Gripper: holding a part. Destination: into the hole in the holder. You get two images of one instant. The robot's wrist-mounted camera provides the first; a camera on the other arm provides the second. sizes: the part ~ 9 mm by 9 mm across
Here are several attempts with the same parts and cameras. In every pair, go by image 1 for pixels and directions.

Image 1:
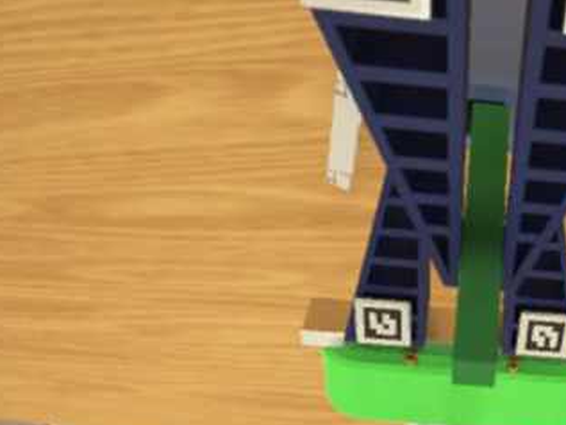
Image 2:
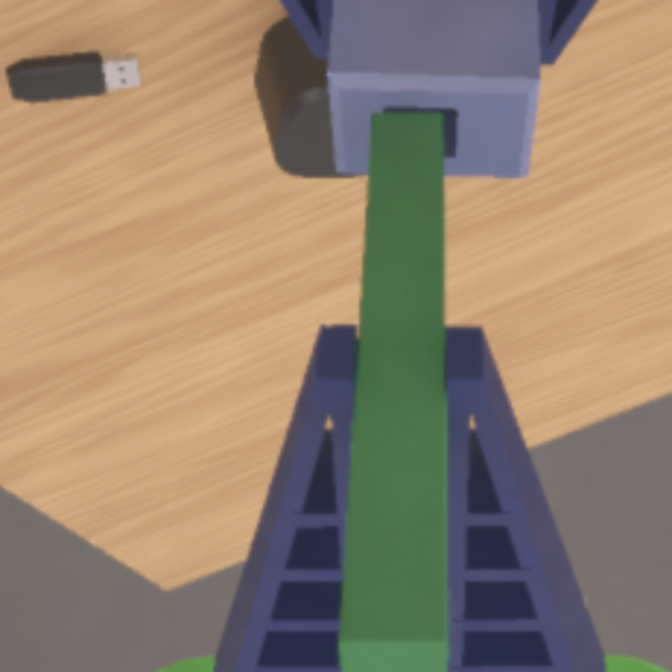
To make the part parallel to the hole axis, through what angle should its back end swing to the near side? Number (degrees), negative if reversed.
11.7
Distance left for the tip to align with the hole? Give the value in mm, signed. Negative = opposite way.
1.5
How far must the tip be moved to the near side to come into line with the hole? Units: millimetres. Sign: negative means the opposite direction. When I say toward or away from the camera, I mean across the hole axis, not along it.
-0.4
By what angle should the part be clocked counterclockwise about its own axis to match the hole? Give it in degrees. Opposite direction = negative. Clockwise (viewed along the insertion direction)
-0.7
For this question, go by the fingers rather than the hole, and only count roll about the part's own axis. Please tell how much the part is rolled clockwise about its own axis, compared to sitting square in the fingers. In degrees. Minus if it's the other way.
0.0
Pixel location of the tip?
[491, 120]
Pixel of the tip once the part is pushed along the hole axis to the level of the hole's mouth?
[491, 117]
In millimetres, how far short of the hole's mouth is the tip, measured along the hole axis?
1.1 mm

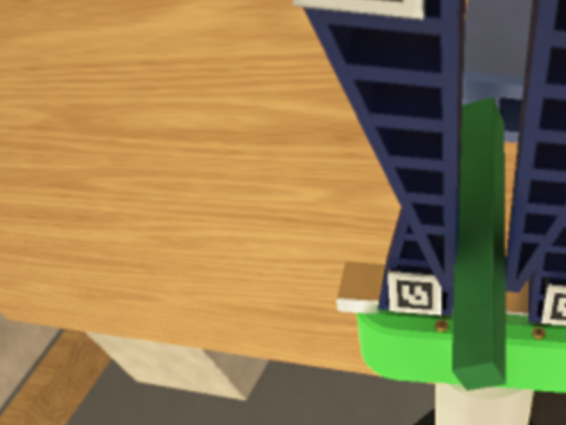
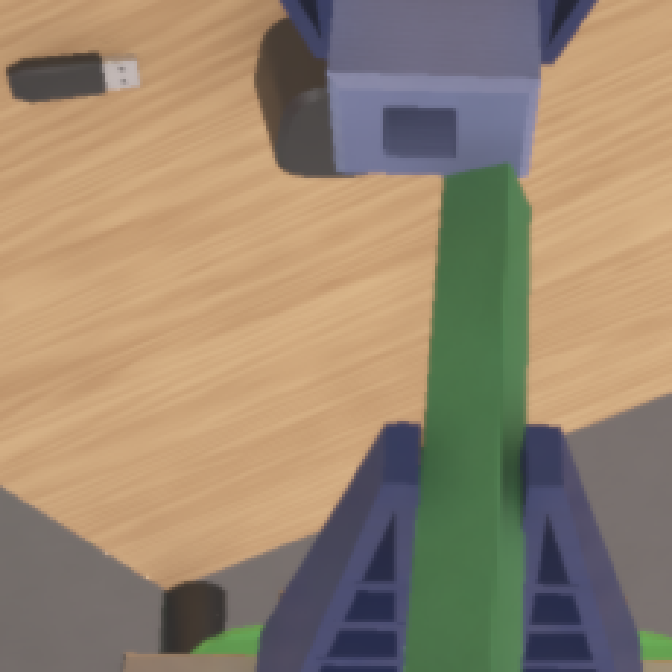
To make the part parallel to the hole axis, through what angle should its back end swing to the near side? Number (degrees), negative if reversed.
4.6
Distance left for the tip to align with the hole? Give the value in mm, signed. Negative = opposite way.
-8.6
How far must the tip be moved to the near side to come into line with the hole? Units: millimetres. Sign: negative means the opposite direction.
-3.8
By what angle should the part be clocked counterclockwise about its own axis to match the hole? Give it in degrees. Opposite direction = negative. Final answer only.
-22.5
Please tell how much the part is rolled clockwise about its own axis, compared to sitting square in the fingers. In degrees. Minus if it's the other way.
-22.4
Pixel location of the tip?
[481, 116]
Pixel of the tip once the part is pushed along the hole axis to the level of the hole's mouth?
[483, 99]
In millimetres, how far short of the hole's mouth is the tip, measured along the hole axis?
6.4 mm
